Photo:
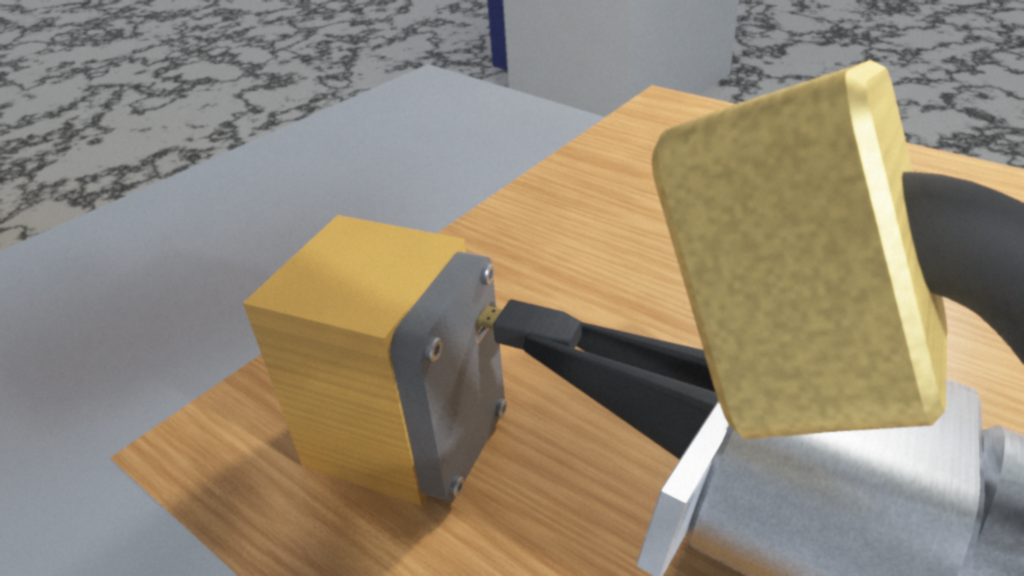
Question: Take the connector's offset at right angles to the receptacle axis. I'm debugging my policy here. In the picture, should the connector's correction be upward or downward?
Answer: Downward

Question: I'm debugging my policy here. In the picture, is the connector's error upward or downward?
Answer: Upward

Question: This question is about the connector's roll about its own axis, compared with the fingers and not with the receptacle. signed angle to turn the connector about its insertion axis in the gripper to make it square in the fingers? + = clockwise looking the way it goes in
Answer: +18.1°

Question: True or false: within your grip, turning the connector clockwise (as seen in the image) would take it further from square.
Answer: False

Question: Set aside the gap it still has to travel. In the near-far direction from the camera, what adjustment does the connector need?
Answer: Move it farther from the camera.

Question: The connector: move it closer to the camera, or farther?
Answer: Farther

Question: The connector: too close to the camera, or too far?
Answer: Too close
